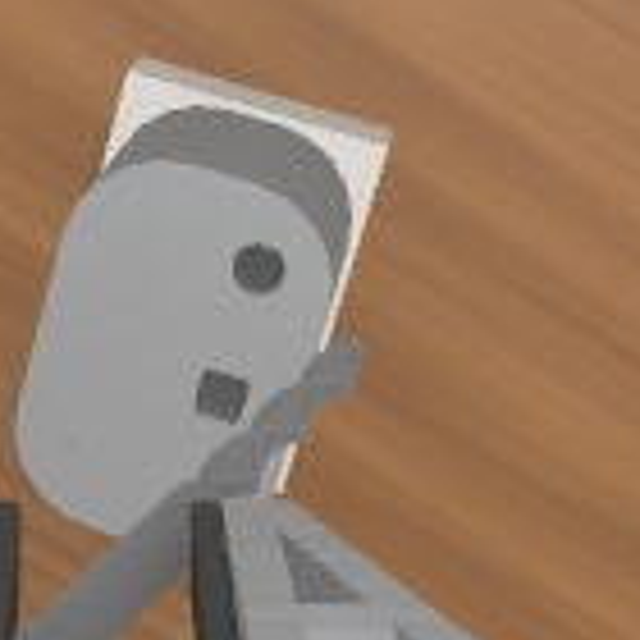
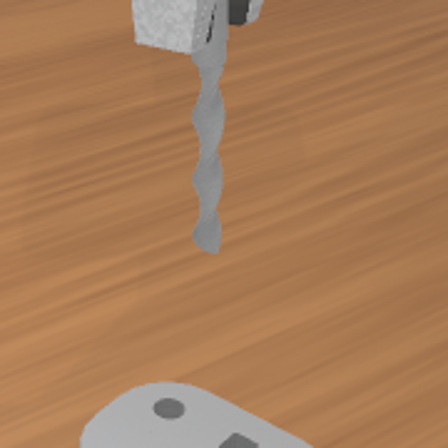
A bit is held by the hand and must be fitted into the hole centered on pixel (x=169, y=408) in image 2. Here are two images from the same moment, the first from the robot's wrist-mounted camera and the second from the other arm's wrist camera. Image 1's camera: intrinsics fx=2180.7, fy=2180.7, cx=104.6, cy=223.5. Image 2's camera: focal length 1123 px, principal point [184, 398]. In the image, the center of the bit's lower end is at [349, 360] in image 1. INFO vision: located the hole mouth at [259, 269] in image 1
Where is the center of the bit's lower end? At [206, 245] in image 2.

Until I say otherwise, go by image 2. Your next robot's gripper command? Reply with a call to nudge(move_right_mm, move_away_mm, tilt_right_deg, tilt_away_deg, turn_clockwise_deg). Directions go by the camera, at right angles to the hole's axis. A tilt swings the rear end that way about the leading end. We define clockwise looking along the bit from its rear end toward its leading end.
nudge(-3.9, -10.3, 3, 14, 0)
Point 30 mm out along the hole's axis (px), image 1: [221, 362]
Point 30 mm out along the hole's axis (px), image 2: [180, 259]
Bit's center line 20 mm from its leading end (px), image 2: [207, 150]
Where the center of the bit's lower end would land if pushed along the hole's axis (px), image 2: [195, 372]
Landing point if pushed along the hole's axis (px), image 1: [368, 278]

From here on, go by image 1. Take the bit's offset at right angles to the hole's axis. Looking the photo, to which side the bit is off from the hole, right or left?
Right

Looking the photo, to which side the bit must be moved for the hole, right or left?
Left

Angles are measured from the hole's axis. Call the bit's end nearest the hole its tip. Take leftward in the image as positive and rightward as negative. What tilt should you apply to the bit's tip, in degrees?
13°

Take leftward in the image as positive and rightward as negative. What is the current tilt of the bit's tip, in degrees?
-13°
